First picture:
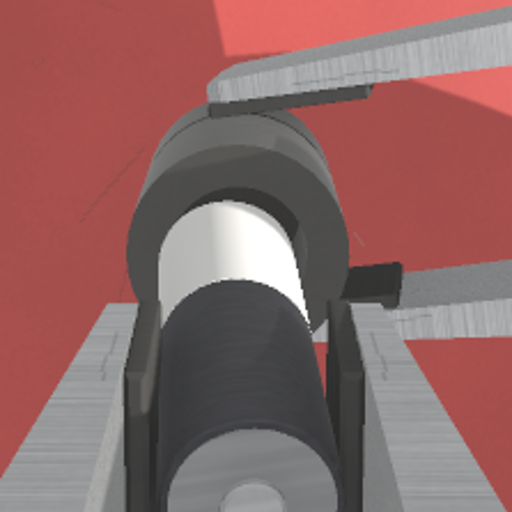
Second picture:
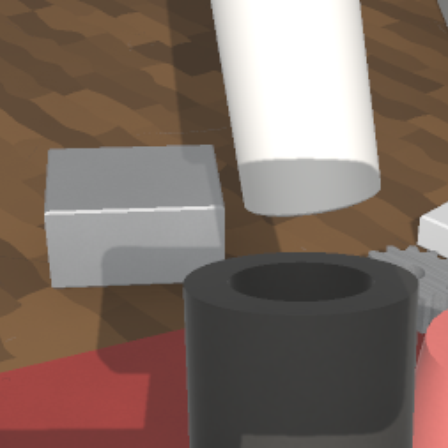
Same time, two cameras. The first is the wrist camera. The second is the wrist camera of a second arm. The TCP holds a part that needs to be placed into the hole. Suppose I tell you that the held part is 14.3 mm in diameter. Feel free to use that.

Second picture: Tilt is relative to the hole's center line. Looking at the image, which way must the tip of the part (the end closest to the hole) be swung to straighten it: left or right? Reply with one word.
left

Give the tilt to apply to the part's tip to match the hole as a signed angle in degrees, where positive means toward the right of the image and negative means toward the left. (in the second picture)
-8°

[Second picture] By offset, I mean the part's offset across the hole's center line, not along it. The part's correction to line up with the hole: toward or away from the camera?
Toward

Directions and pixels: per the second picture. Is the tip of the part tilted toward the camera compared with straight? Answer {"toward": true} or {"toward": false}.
{"toward": false}

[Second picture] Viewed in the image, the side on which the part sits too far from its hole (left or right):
Right
